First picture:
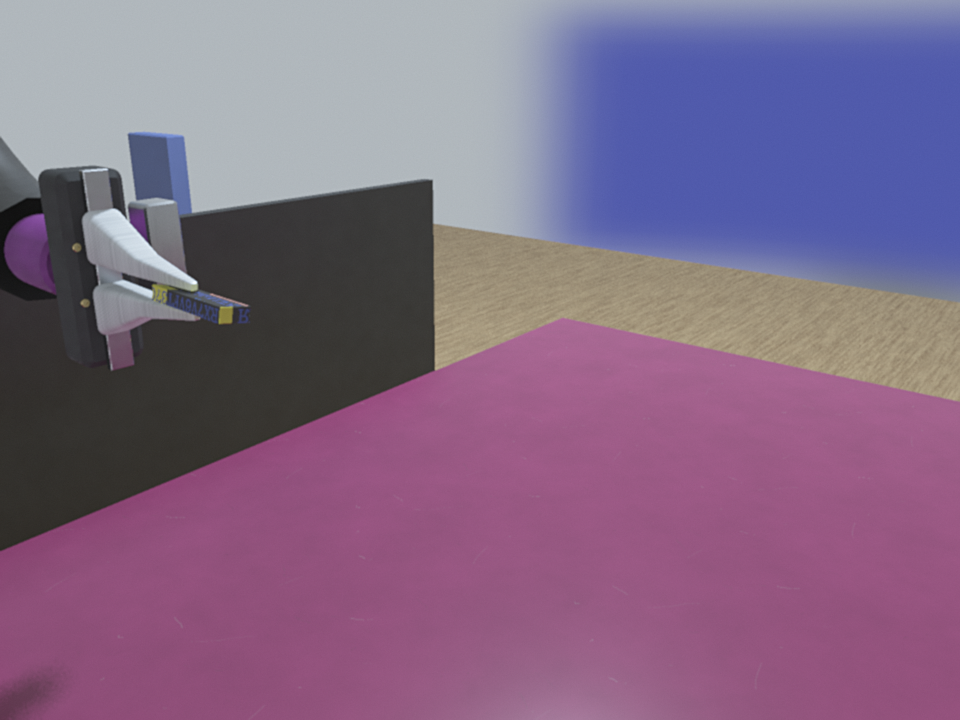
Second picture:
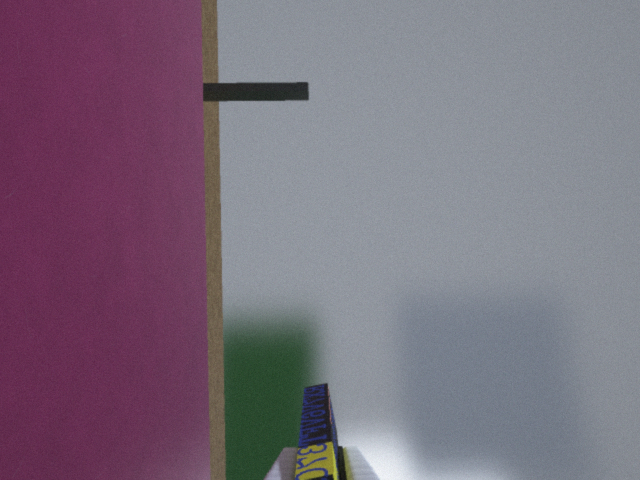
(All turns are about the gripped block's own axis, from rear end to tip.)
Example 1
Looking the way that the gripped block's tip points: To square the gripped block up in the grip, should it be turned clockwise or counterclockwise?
clockwise
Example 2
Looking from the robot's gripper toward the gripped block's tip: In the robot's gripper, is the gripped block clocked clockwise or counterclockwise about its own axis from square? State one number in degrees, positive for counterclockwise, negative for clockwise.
10
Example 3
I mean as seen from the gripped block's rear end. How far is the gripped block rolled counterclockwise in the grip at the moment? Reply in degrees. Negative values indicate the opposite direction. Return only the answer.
10
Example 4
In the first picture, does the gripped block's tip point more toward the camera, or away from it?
toward
